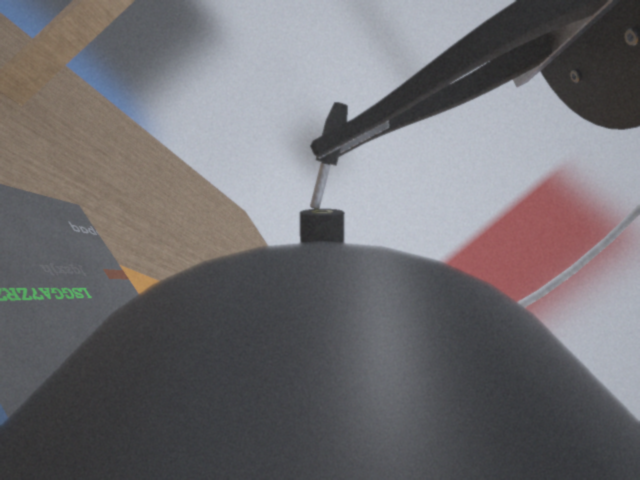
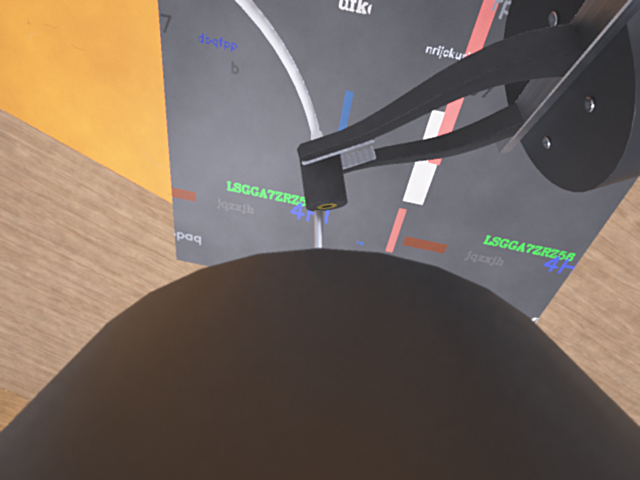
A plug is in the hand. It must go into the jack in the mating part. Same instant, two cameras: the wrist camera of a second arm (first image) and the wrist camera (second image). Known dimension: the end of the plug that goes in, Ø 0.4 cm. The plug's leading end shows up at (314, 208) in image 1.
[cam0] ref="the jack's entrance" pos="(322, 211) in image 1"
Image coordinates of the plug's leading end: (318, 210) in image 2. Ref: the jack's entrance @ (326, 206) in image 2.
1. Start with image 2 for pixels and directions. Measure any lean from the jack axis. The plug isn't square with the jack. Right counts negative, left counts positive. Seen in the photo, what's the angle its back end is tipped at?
7°

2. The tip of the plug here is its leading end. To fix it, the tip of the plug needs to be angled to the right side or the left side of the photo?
It needs to be angled to the left side.

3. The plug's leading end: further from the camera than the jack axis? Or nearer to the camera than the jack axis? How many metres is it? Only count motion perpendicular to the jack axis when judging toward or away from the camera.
further, 0.004 m

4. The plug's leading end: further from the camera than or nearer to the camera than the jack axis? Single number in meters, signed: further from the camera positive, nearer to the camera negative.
+0.004

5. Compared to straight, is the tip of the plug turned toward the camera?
No

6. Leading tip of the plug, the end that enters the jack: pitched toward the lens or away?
Away

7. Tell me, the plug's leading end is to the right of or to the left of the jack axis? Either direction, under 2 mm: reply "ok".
left

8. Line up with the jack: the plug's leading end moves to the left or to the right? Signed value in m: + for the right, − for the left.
+0.004

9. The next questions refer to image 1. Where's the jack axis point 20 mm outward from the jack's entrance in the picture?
(321, 157)

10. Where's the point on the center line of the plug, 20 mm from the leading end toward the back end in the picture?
(327, 157)

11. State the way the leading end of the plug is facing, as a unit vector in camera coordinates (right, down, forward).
[-0.25, 0.96, 0.14]

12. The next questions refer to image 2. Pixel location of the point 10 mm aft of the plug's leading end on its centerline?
(319, 232)

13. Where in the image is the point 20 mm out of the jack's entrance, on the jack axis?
(333, 254)

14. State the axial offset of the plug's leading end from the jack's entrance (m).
0.001 m

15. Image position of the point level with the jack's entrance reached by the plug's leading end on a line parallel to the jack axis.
(318, 209)

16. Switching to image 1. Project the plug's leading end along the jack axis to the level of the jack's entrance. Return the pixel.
(314, 210)

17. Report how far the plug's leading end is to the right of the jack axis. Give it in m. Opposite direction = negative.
-0.003
